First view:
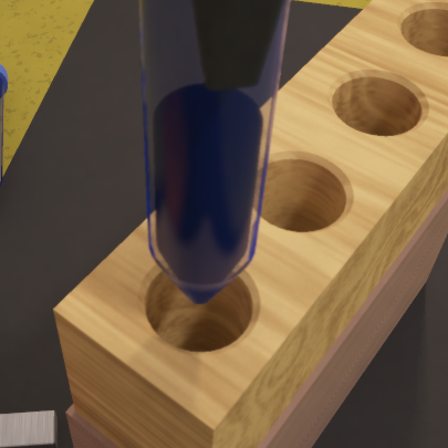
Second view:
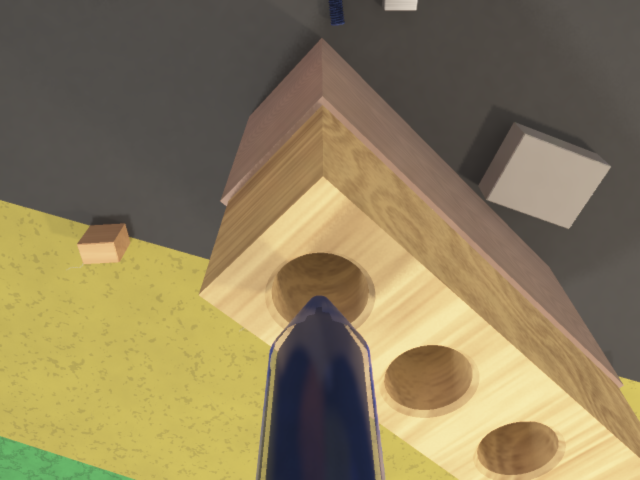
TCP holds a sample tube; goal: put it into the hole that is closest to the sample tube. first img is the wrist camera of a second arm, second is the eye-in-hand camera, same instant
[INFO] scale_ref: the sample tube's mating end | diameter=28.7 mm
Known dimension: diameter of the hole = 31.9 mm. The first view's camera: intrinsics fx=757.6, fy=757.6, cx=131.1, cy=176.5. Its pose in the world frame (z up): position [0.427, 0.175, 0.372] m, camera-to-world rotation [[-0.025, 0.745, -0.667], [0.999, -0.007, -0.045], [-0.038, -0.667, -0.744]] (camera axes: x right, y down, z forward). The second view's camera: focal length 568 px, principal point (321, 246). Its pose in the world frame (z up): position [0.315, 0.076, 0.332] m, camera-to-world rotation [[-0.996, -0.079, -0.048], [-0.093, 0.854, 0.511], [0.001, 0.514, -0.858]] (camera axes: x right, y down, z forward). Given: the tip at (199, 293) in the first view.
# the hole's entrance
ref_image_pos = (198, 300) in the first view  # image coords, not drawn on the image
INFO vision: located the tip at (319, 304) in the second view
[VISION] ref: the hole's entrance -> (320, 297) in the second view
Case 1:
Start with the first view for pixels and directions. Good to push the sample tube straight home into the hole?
Yes. It's lined up and straight, so slide it straight in.
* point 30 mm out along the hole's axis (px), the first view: (201, 238)
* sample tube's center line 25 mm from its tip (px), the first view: (201, 241)
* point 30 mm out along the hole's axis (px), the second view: (320, 361)
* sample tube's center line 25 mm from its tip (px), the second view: (319, 357)
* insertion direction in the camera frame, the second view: [0.00, -0.51, 0.86]
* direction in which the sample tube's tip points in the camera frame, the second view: [-0.01, -0.51, 0.86]
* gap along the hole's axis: 4 mm
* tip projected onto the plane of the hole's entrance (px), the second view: (319, 297)
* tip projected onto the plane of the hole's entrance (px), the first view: (198, 300)
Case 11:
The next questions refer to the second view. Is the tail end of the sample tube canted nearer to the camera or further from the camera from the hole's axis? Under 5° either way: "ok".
ok
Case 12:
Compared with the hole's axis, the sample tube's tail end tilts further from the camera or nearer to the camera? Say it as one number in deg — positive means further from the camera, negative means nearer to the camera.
0
